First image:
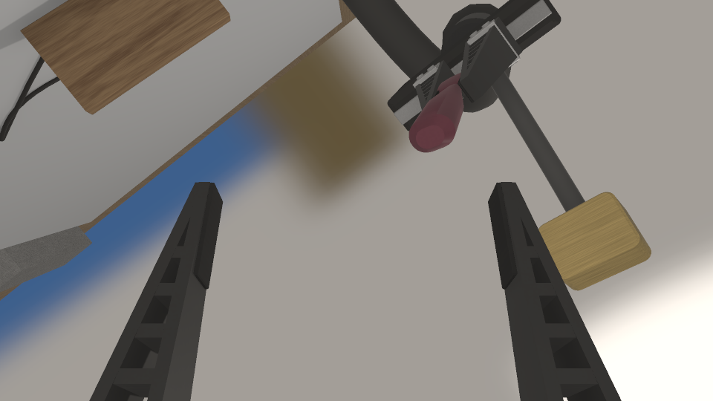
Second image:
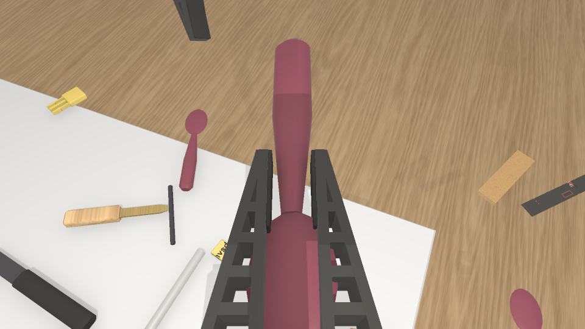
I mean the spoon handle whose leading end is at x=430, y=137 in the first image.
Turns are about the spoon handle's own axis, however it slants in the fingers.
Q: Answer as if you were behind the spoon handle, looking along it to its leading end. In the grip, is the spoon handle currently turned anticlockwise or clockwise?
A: anticlockwise
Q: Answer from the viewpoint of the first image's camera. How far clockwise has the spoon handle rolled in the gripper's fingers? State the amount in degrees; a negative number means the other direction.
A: 14
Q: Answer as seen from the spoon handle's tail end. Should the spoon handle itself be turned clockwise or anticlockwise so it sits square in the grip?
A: clockwise
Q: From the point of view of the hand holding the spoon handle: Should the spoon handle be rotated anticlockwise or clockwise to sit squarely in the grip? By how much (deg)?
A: clockwise, 14°
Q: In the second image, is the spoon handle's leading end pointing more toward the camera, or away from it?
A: away
